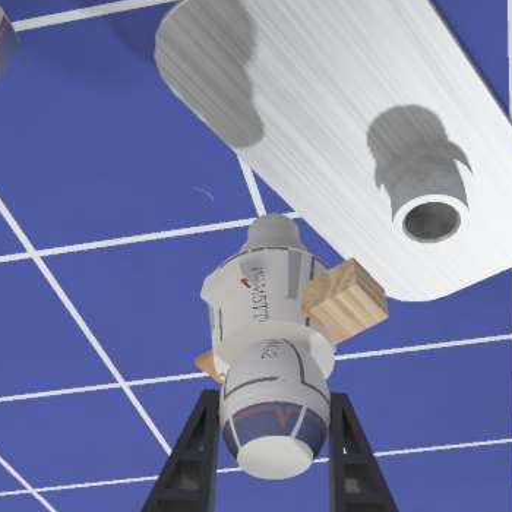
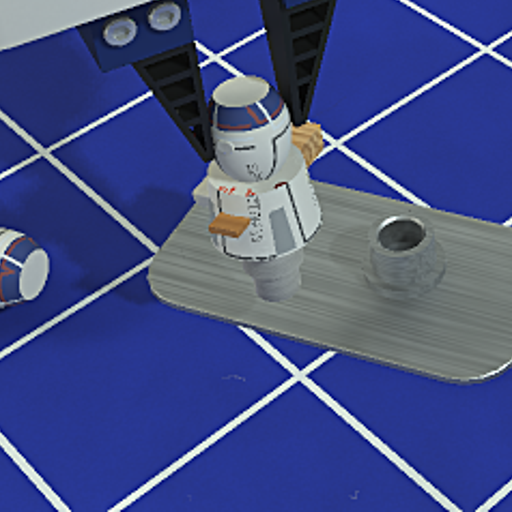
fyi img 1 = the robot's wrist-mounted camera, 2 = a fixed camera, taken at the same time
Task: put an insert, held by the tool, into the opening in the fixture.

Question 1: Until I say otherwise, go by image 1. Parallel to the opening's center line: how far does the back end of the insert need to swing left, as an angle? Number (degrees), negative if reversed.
2
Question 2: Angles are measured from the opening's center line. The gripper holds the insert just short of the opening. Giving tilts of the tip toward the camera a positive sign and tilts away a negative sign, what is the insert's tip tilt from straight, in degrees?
-5°
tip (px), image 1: (273, 232)
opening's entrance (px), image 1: (431, 223)
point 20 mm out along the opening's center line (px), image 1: (442, 304)
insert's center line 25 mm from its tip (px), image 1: (274, 329)
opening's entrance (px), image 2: (400, 233)
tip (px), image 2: (278, 287)
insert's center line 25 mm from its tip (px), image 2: (260, 194)
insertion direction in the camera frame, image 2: [0.03, 0.81, 0.59]
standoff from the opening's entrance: 1.8 mm
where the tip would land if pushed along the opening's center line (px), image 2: (279, 293)
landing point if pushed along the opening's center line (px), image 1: (273, 225)
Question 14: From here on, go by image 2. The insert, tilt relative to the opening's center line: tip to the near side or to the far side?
near side
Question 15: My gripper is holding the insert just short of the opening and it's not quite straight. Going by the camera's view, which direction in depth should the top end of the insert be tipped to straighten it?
Toward the camera
